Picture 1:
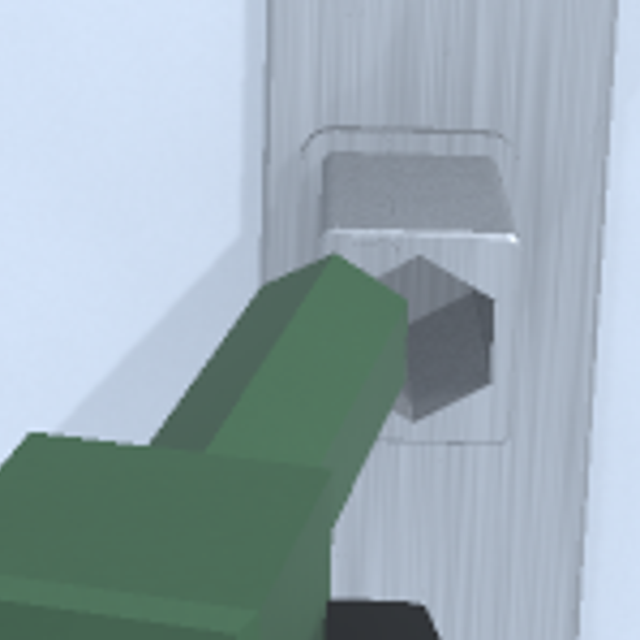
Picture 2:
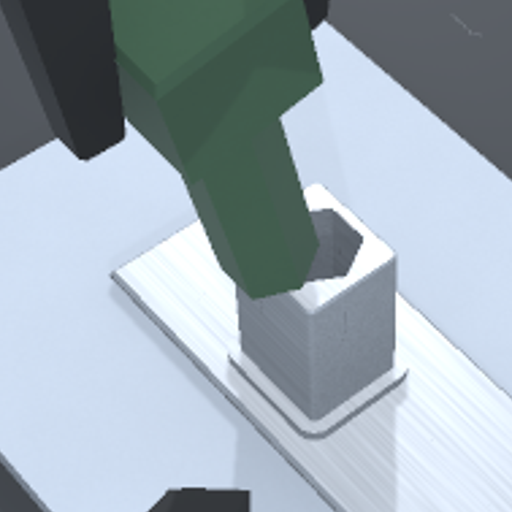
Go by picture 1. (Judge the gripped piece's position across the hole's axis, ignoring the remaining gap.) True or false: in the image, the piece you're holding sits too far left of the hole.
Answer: True

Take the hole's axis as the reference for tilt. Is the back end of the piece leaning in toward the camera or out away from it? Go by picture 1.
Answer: away

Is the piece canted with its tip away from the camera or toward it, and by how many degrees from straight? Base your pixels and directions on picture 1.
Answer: Tip toward the camera, 3°

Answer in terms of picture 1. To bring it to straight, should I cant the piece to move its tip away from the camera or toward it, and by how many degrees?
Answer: Tip away from the camera, 3°

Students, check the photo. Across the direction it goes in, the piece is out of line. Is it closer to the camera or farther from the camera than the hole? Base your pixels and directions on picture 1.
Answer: Closer

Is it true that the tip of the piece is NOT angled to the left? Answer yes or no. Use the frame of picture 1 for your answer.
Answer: yes

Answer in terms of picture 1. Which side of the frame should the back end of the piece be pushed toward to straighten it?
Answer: Right
